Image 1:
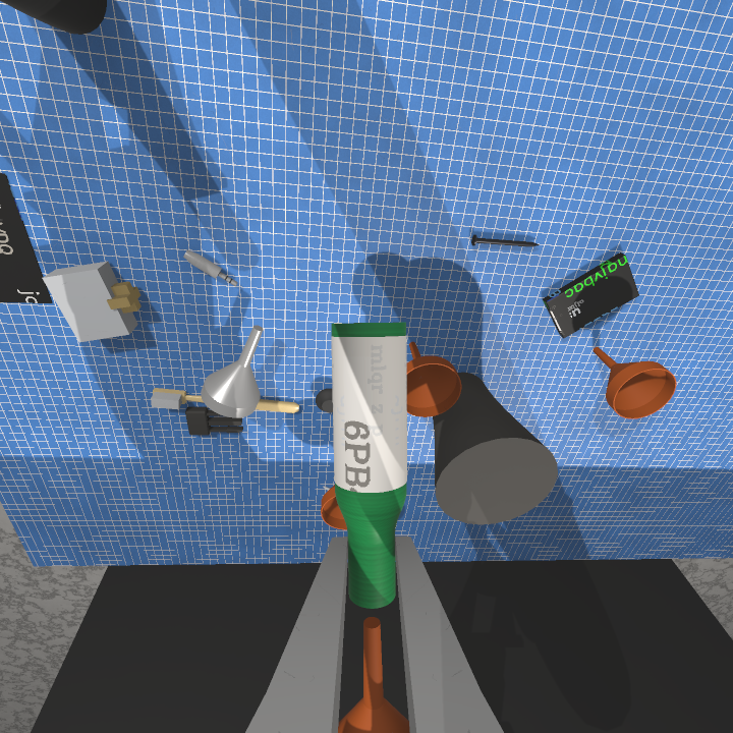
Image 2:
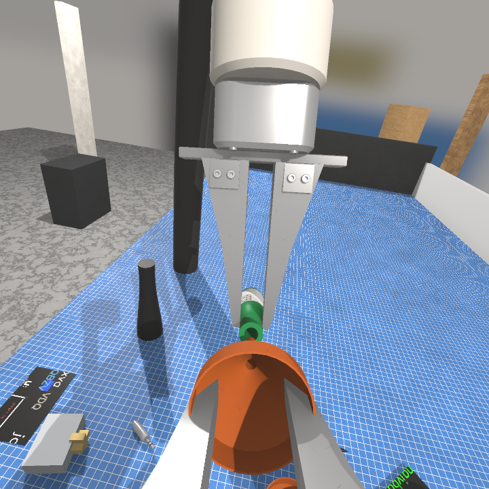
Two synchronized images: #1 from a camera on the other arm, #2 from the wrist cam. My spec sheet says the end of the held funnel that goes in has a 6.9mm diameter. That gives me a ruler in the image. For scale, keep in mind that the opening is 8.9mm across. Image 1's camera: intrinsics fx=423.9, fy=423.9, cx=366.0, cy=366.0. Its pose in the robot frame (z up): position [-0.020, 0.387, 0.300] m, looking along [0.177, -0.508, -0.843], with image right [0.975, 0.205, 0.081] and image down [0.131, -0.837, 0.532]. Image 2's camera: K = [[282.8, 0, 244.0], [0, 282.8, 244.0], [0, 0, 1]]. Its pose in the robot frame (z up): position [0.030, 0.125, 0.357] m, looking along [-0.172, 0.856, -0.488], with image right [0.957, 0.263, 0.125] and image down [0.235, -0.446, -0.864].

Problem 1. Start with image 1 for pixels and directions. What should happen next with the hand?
It's lined up and straight, so slide it straight in.
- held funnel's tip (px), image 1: [371, 622]
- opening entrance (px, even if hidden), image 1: [372, 592]
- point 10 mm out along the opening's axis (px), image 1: [372, 621]
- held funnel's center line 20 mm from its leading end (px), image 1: [372, 677]
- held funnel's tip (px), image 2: [250, 341]
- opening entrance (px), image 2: [251, 334]
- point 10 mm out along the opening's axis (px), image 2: [251, 340]
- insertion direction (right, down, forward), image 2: [0.02, -0.05, 1.00]
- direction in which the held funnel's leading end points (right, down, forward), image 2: [0.02, -0.05, 1.00]
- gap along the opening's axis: 11 mm
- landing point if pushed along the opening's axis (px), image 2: [250, 334]
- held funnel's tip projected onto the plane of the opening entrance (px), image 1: [371, 592]
